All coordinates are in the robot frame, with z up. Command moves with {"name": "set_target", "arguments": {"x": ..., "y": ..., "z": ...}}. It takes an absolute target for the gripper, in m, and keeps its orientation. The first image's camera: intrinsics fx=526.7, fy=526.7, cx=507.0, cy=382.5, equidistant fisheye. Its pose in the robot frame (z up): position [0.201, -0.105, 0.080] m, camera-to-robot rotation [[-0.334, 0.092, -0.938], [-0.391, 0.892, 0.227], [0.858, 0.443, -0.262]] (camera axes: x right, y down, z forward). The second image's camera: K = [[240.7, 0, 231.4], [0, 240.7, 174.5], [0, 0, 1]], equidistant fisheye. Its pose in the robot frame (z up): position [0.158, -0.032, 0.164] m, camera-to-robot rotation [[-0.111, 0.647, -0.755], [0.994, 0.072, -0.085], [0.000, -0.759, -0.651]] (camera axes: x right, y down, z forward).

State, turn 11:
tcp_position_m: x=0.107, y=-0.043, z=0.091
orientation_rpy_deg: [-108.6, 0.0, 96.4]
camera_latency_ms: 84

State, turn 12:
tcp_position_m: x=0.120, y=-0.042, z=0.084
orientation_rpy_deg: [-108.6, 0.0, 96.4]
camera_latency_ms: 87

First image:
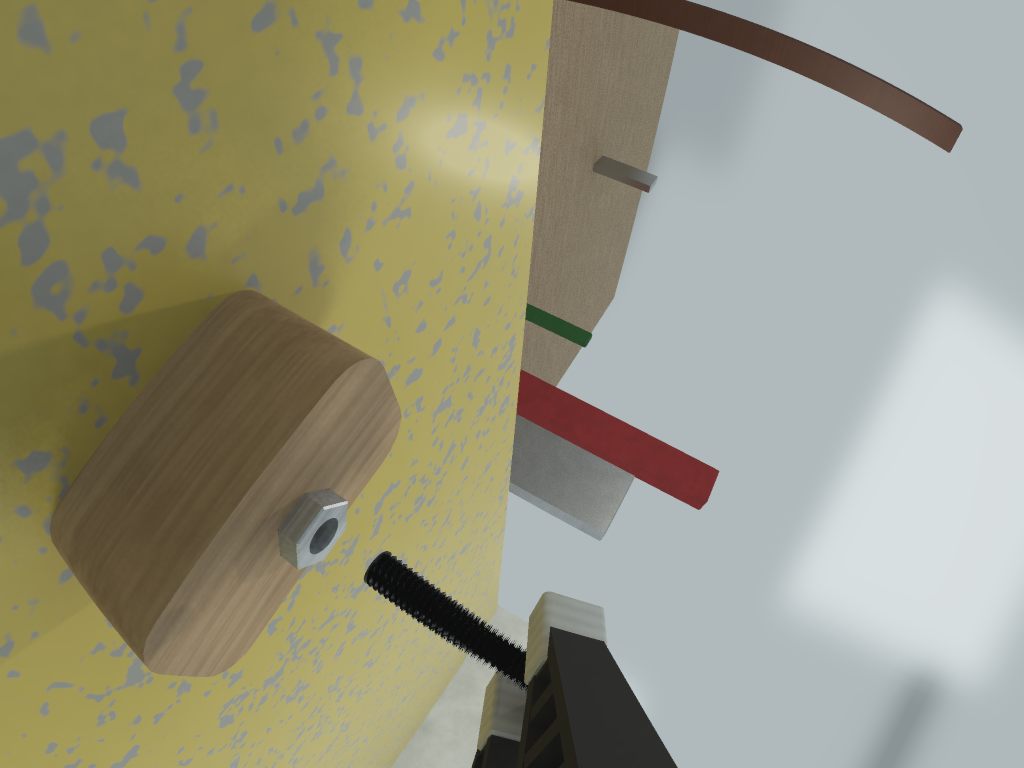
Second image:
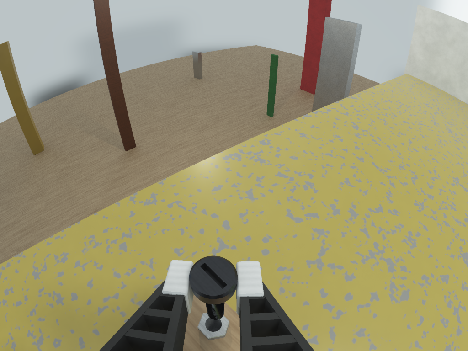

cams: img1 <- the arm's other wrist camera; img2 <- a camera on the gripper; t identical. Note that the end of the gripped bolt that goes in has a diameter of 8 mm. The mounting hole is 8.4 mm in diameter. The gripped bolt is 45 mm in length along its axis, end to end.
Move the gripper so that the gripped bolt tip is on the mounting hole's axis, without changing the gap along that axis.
{"name": "set_target", "arguments": {"x": 0.123, "y": -0.043, "z": 0.084}}
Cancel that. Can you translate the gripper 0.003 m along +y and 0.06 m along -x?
{"name": "set_target", "arguments": {"x": 0.060, "y": -0.039, "z": 0.084}}
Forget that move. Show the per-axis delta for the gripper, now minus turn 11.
x=0.013, y=0.001, z=-0.007
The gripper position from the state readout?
x=0.120, y=-0.042, z=0.084
